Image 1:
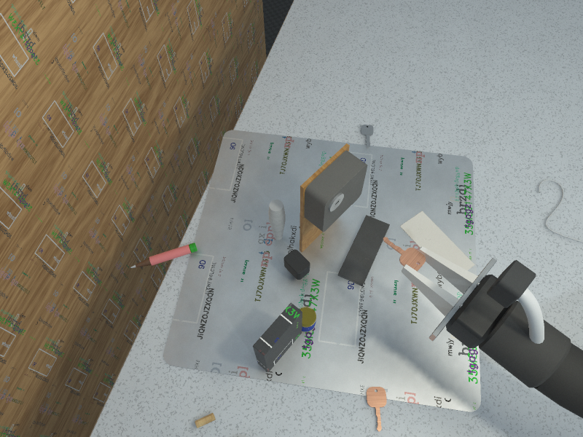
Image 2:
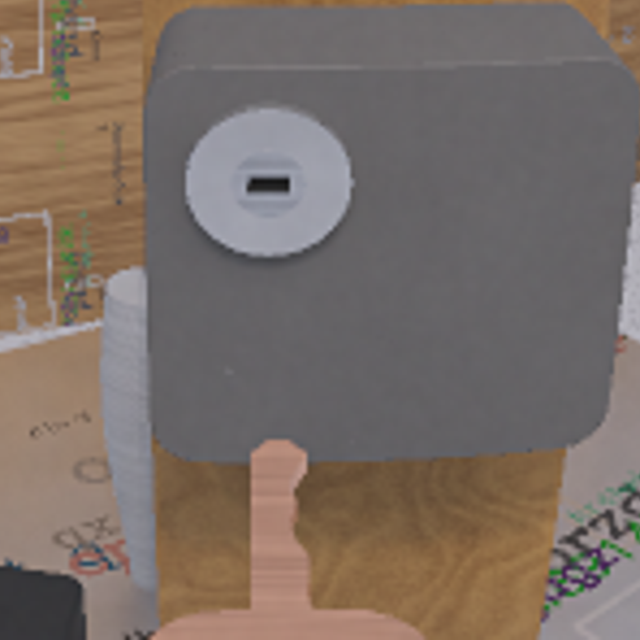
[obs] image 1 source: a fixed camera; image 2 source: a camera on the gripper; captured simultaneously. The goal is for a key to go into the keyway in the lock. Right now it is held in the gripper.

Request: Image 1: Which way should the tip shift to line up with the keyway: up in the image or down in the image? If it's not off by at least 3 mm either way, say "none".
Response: none
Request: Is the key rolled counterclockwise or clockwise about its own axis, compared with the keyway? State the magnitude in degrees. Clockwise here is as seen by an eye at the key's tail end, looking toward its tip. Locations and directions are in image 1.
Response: Unclear from this view: somewhere between 17 degrees clockwise and 13 degrees counterclockwise. A closer look or another angle would help.
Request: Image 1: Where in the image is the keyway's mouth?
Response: (337, 202)
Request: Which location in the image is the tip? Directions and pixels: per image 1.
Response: (383, 237)
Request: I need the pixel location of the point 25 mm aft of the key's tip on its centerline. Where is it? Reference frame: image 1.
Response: (400, 250)
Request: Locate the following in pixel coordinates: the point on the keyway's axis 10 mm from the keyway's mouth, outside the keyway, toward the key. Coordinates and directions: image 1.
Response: (343, 207)
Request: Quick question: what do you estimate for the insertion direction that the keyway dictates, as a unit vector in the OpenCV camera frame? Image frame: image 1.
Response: [-0.73, -0.59, 0.34]
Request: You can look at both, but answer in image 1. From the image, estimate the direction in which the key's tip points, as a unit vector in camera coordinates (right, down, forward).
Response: [-0.73, -0.59, 0.34]
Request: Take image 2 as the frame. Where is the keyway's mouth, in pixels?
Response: (268, 184)
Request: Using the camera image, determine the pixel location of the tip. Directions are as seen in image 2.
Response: (278, 447)
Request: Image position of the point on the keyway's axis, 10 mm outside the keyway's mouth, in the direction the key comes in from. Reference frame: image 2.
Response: (269, 210)
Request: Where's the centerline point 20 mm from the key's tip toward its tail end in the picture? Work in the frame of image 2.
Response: (282, 559)
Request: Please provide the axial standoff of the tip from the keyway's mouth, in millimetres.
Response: 73.5
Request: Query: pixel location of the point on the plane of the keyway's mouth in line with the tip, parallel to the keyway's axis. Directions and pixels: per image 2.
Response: (269, 183)
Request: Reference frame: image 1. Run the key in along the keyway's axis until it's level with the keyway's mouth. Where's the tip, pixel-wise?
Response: (337, 202)
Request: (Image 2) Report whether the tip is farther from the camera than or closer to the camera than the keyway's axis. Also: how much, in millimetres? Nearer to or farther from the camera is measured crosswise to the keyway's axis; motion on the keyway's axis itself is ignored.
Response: 0.3 mm closer
